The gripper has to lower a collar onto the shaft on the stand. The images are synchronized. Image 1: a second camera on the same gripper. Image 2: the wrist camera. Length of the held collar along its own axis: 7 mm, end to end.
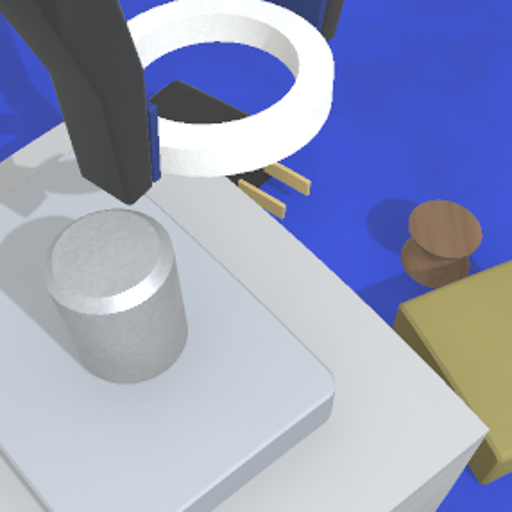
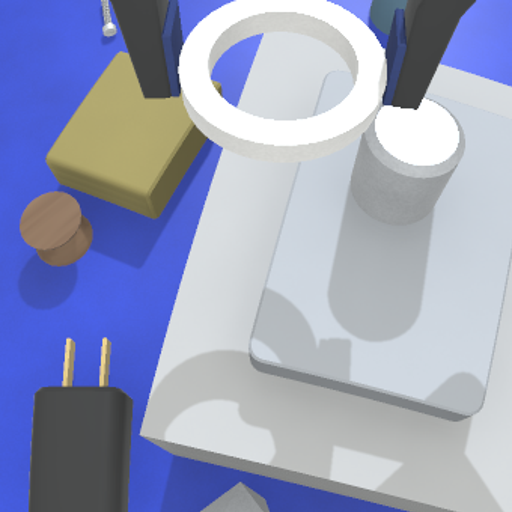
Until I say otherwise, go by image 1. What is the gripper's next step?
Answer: Move the collar 21.8 mm to the left and 18.9 mm nearer to the camera. Then slide it straight on.
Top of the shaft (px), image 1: (105, 252)
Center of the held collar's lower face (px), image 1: (212, 93)
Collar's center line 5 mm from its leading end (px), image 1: (210, 71)
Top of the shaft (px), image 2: (417, 130)
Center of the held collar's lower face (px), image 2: (282, 82)
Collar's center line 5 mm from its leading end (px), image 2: (283, 67)
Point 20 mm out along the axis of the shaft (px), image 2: (439, 78)
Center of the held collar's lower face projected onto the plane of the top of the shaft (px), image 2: (280, 119)
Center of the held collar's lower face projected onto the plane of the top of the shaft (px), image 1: (217, 148)
